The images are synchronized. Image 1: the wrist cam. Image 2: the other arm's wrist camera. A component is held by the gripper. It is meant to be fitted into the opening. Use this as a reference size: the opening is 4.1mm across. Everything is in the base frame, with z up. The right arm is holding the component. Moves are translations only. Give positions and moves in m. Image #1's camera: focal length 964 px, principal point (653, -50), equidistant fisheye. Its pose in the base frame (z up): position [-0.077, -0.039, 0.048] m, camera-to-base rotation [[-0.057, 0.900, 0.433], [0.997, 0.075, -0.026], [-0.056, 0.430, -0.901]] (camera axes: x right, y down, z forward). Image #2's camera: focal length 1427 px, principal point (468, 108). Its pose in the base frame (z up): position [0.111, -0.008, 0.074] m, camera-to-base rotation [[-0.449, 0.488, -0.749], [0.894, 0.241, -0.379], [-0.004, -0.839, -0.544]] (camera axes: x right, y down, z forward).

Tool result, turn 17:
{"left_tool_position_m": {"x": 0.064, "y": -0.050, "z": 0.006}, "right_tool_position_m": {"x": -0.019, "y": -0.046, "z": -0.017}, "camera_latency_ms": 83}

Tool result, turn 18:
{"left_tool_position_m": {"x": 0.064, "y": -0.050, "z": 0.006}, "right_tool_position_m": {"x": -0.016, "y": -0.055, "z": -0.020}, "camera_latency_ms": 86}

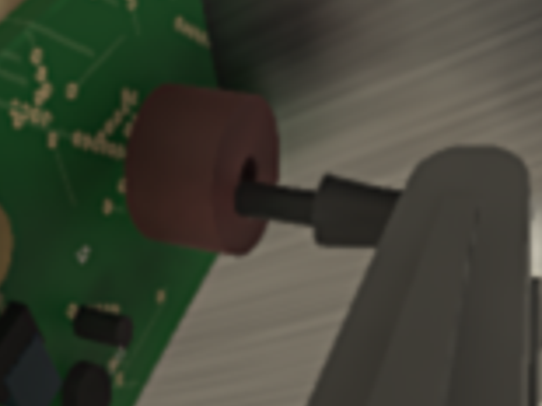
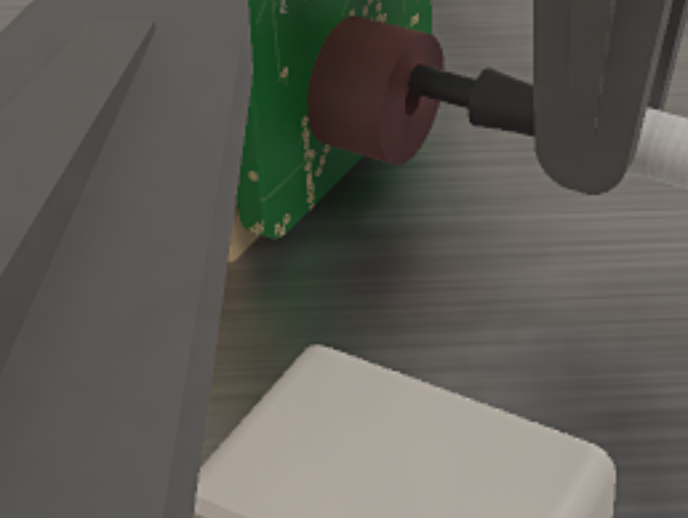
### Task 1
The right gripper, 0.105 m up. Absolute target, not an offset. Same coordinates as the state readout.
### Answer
{"x": -0.016, "y": -0.055, "z": 0.085}
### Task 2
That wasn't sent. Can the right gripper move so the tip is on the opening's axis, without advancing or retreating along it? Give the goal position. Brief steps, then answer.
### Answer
Now at {"x": -0.016, "y": -0.055, "z": -0.020}
Move by {"x": 0.000, "y": 0.000, "z": -0.003}
x: -0.016 + 0.000 = -0.016
y: -0.055 + 0.000 = -0.055
z: -0.020 - 0.003 = -0.023
Answer: {"x": -0.016, "y": -0.055, "z": -0.023}
